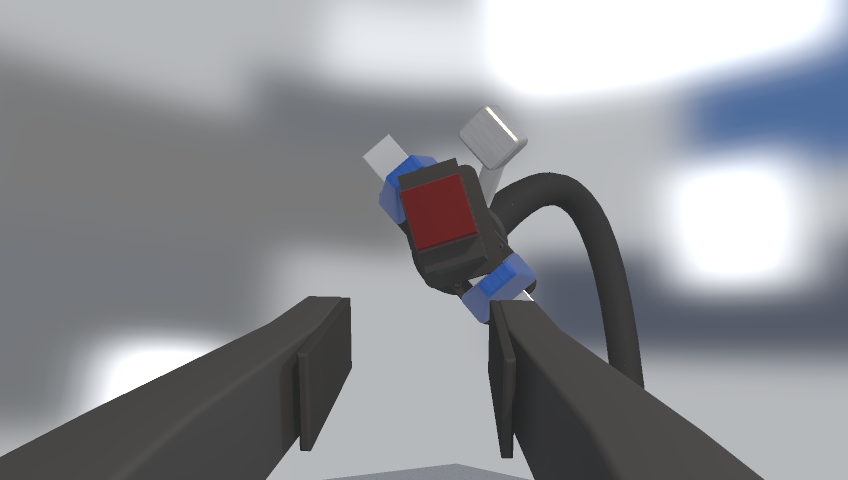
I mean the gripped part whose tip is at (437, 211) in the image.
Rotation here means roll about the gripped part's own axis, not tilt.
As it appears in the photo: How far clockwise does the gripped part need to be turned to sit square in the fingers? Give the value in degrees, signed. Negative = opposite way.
-24

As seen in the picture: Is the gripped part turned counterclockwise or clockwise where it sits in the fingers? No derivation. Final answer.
clockwise
